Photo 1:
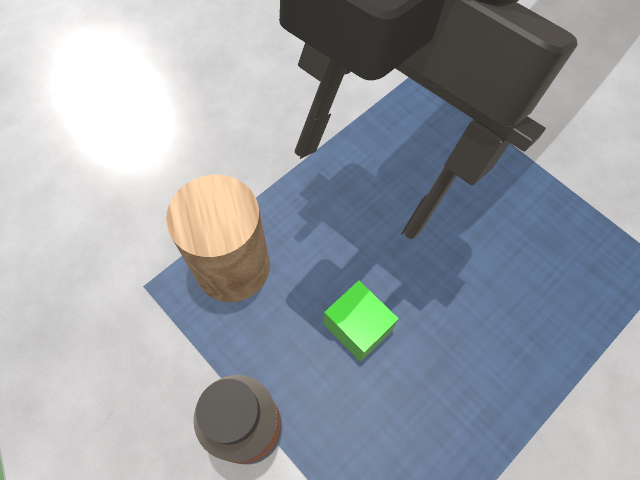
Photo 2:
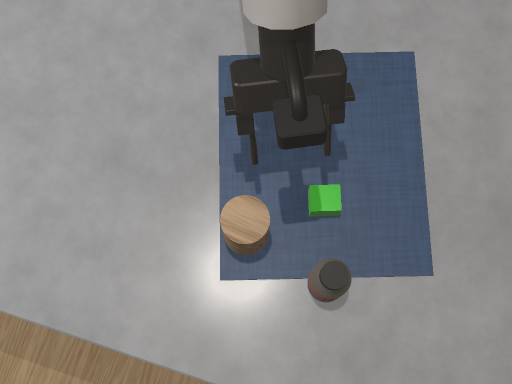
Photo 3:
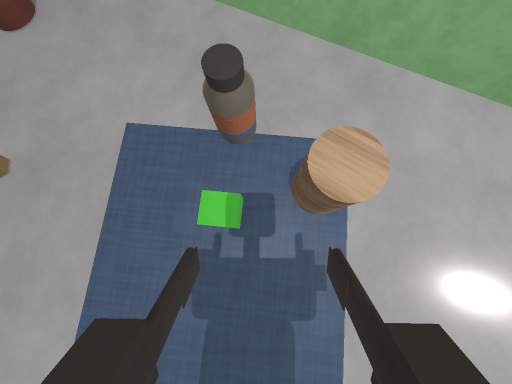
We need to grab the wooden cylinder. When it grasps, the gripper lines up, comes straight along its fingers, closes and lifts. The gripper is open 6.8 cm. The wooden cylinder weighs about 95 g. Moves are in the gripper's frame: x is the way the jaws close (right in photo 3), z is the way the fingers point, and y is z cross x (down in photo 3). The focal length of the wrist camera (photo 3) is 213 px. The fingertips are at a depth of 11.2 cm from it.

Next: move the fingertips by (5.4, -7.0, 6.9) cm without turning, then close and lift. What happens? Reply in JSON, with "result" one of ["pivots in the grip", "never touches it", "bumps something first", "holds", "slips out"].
{"result": "slips out"}

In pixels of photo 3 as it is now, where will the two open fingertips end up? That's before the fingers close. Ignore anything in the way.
(290, 118) and (386, 117)

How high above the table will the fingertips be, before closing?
6.7 cm

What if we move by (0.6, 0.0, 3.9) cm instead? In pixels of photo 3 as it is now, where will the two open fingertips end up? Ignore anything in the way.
(223, 224) and (320, 224)

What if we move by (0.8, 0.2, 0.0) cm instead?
(214, 261) and (342, 262)

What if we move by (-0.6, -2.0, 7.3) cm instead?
(214, 183) and (297, 182)

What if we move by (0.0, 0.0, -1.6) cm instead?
(189, 279) and (338, 280)

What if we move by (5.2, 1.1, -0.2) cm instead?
(296, 278) and (426, 279)

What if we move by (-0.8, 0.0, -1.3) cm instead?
(175, 275) and (319, 276)

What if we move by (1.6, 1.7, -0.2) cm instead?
(229, 288) and (355, 289)

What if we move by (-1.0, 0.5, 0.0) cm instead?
(181, 265) and (308, 266)
